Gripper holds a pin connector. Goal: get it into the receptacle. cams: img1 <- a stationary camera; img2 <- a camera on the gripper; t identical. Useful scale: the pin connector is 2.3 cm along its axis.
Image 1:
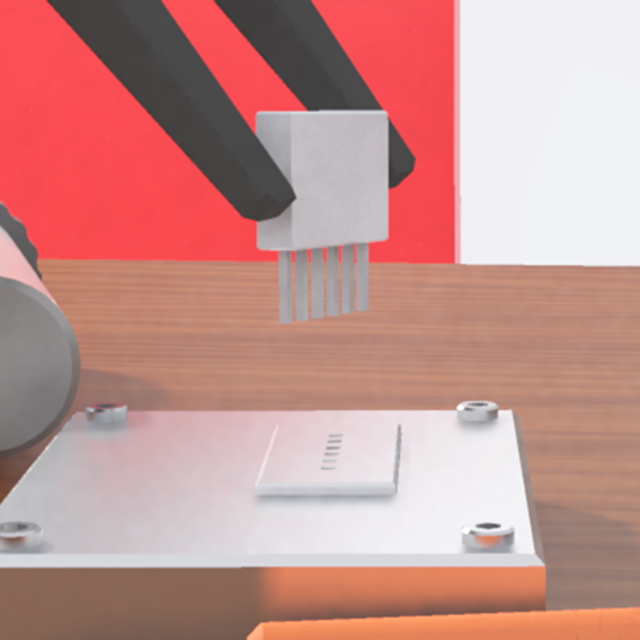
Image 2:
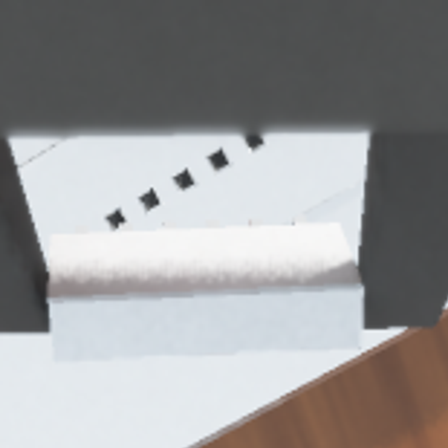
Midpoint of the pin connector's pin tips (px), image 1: (325, 316)
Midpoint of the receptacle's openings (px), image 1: (332, 451)
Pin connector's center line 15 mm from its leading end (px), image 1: (324, 184)
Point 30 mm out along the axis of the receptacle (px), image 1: (329, 192)
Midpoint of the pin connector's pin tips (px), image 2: (190, 227)
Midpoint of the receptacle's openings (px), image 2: (201, 170)
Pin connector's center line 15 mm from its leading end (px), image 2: (201, 287)
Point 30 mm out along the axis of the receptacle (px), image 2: (202, 291)
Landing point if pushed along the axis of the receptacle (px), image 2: (191, 168)
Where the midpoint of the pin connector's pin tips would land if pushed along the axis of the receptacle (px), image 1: (327, 452)

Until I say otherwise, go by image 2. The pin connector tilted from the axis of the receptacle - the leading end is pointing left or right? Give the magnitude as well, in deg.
Left, 3°

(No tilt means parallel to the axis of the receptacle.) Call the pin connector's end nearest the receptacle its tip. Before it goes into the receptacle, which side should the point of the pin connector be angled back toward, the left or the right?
It should be angled back toward the right.

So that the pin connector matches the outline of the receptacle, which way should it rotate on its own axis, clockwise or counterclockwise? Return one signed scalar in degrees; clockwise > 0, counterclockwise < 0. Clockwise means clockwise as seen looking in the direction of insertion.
-27

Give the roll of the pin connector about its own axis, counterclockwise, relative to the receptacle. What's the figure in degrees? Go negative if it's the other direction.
-27

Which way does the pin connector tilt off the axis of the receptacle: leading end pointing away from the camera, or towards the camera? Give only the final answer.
Away

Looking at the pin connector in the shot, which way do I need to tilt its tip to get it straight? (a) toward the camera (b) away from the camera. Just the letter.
a

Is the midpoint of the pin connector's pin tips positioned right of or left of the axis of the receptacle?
Left

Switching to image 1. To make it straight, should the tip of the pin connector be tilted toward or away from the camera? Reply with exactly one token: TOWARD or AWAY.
AWAY

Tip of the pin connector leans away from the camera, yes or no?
No
